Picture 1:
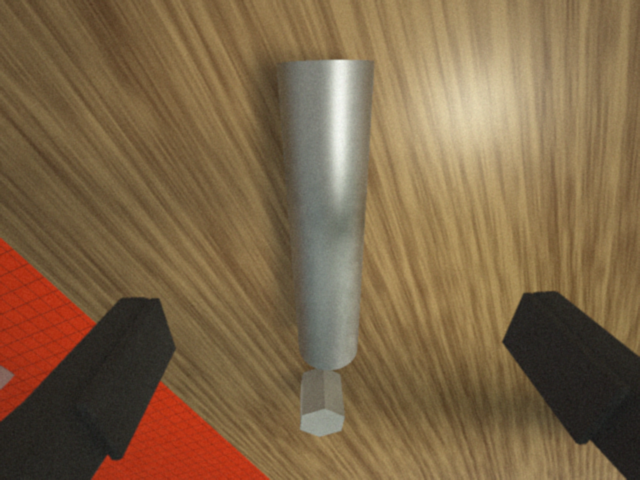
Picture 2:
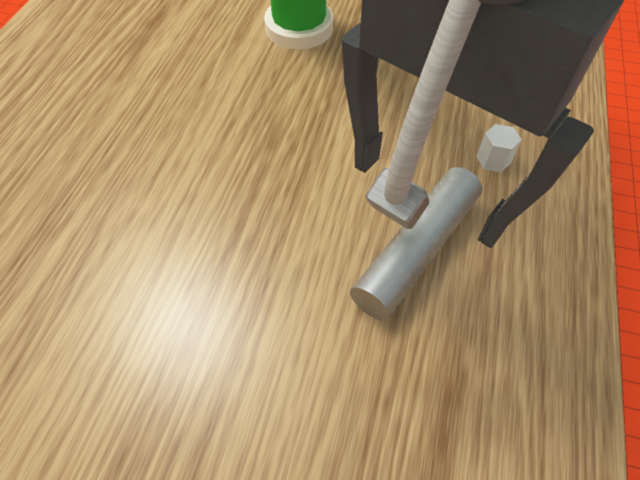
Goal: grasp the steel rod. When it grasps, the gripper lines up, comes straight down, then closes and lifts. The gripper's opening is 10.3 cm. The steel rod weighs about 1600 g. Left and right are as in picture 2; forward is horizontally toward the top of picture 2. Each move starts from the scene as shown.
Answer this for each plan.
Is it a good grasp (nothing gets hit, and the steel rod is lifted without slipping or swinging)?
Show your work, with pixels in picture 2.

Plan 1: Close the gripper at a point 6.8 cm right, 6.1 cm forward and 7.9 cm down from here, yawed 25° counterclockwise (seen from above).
Open fingertips: [421, 187] and [527, 207]
Their height above the table: 1.8 cm
Way in: clear.
The fingers overlap it by 2.3 cm from their tips.
Width at the pads: 4.6 cm
Once gripped, the pads press on it about 10° from head-on.
Weight: about 1600 g
Center of mass: [419, 239], 7.0 cm horizontally from the middle of where it's gripped
That's more twist than the pads can resist.
Answer: No

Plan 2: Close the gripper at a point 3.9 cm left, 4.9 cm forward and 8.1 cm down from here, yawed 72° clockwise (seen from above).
Open fingertips: [348, 250] and [381, 171]
Their height above the table: 1.5 cm
Way in: clear.
Between the pads: nothing. They close 1.8 cm to the side of it.
Answer: No
